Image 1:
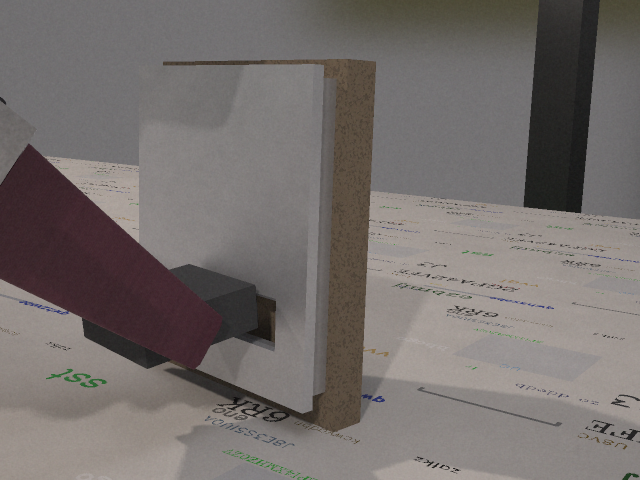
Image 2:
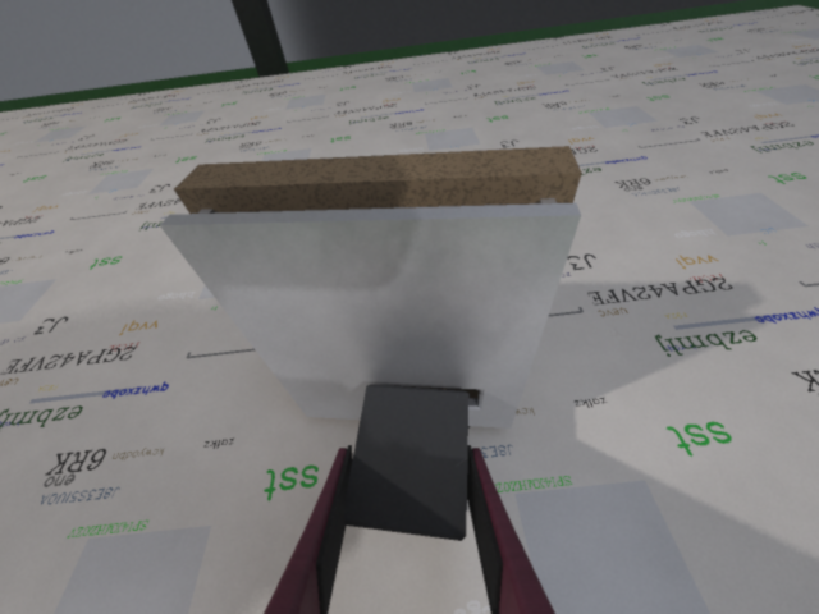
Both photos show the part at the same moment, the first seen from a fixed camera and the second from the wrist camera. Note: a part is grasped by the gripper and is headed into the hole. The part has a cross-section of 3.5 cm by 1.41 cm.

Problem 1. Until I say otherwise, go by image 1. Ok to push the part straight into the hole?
No. Swing the part's rear end 7° up in the image and 4° toward the camera, pivoting on its leading end. Shift the part 6.8 mm down in the image and 2.2 mm toward the camera. Then push it straight in.
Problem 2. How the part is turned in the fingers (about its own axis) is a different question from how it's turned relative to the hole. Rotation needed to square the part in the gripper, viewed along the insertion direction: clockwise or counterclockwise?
Clockwise
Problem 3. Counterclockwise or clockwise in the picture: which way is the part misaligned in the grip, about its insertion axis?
counterclockwise
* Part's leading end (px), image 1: (225, 293)
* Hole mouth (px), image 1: (236, 312)
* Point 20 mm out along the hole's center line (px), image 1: (185, 323)
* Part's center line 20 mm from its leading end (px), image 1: (173, 310)
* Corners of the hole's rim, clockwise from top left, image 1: (203, 280), (273, 301), (272, 348), (202, 323)
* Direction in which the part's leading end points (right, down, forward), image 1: [0.72, -0.22, 0.66]
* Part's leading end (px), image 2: (418, 393)
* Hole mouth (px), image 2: (431, 398)
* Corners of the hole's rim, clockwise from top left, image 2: (381, 386), (481, 390), (478, 408), (386, 404)
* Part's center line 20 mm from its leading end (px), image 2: (412, 452)
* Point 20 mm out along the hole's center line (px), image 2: (427, 453)
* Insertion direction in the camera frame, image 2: [0.10, -0.76, 0.65]
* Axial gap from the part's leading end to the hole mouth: 1.3 mm
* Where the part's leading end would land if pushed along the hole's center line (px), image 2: (418, 390)
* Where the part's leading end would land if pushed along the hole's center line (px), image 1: (228, 293)
